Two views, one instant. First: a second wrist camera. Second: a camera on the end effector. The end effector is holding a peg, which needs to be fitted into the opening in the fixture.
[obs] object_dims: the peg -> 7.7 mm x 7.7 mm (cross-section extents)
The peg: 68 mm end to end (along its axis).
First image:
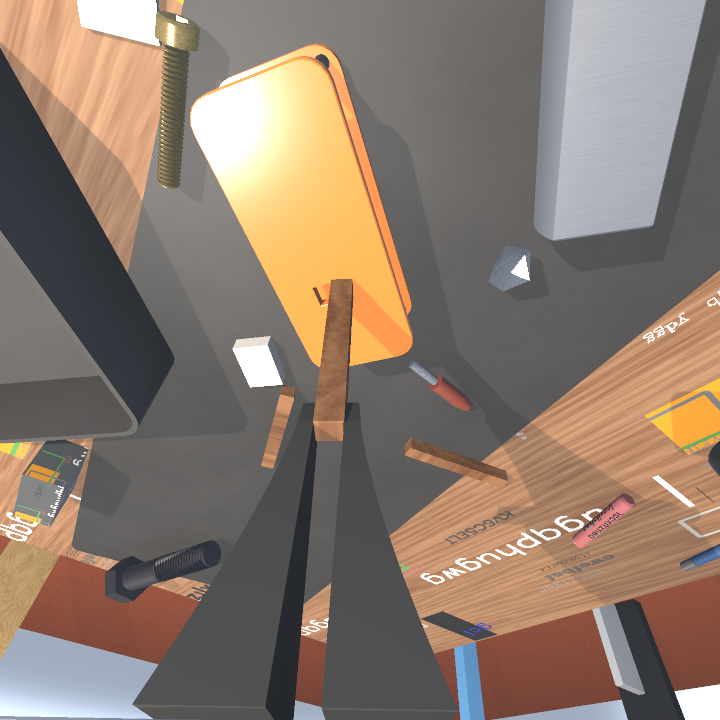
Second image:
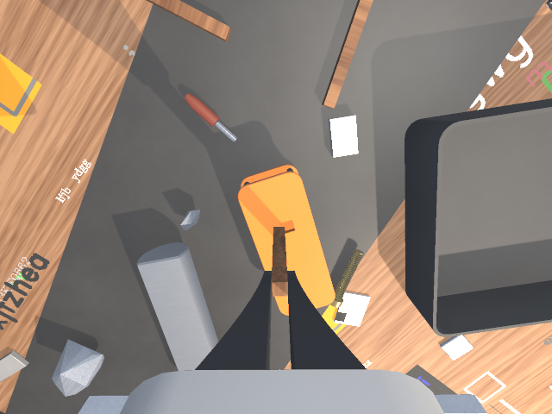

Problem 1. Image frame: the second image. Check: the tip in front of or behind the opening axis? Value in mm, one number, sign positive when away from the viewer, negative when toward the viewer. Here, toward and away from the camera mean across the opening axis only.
+2.5
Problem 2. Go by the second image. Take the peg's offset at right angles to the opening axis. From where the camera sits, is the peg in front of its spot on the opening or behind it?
behind
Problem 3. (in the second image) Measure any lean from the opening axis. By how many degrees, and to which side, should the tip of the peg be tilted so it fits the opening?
2° to the left
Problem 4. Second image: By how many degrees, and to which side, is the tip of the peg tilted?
2° to the right
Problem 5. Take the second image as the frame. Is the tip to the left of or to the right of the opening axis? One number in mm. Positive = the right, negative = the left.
-6.4
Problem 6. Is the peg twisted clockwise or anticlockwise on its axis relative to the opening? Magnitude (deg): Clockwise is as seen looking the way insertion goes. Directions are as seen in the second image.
clockwise, 17°
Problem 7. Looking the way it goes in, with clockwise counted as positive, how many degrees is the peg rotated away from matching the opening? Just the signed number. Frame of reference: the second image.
+17
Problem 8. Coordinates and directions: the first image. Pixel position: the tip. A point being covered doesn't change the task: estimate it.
(342, 287)
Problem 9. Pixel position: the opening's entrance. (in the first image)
(326, 294)
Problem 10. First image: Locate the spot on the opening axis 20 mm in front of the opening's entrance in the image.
(320, 327)
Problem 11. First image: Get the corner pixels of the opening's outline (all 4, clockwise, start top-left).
(312, 288), (333, 283), (340, 301), (320, 306)
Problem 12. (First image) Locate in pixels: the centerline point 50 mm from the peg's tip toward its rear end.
(333, 382)
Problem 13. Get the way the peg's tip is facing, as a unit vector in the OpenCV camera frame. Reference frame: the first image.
[0.02, -0.66, 0.75]
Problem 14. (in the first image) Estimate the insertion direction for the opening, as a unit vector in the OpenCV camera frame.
[0.06, -0.66, 0.75]
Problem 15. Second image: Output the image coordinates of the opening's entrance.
(287, 227)
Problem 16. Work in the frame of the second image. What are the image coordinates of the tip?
(279, 231)
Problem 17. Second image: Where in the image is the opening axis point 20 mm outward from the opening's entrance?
(290, 239)
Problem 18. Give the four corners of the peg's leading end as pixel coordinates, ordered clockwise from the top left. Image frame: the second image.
(273, 226), (284, 226), (284, 236), (273, 236)
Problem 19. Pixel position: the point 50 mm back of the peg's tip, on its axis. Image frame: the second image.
(279, 269)
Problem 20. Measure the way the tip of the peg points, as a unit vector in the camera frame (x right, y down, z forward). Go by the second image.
[0.01, -0.32, 0.95]
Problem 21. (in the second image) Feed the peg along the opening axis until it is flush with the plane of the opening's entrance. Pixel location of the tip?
(279, 231)
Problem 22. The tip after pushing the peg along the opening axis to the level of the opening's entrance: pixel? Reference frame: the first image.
(342, 287)
